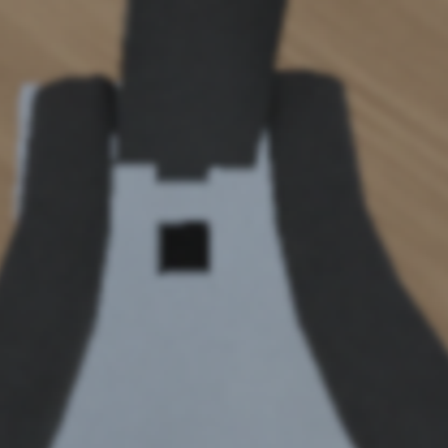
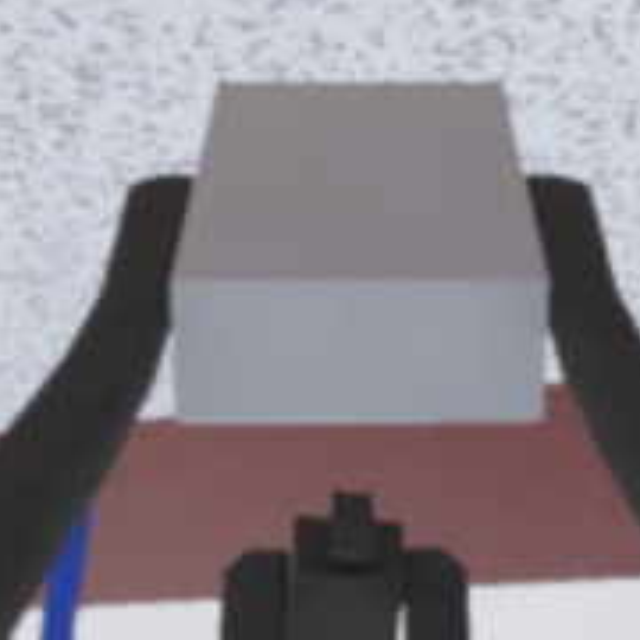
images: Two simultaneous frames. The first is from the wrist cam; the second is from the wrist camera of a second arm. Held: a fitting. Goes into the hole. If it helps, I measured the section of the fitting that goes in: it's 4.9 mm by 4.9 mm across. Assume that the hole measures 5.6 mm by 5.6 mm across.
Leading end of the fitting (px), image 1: (181, 159)
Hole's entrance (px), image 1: (184, 247)
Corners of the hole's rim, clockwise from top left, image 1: (157, 221), (209, 219), (211, 273), (157, 274)
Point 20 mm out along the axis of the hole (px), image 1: (181, 158)
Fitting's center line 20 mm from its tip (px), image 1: (198, 34)
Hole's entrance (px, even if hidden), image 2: (355, 291)
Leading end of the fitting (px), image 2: (353, 508)
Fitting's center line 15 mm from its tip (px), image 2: (341, 612)
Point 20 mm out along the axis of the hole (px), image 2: (354, 448)
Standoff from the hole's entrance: 25 mm
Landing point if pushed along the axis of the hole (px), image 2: (354, 306)
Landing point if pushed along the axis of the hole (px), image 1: (185, 273)

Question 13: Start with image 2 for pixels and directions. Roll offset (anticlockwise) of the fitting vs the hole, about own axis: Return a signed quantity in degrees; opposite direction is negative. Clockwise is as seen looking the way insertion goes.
-1

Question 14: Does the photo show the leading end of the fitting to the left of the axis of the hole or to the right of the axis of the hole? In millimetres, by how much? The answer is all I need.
0 mm

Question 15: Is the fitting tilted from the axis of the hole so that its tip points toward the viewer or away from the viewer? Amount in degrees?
Toward, 4°

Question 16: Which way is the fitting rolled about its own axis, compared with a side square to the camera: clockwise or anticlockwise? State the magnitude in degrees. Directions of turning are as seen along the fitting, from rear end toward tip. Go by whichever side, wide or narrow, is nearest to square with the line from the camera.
Hard to tell from this view: probably between 10° clockwise and 22° anticlockwise. I'd look again from closer, or from another side.

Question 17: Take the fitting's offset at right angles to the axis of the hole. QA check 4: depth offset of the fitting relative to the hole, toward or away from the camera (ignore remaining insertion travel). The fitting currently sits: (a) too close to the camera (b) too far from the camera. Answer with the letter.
a

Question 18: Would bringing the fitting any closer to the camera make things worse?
Yes
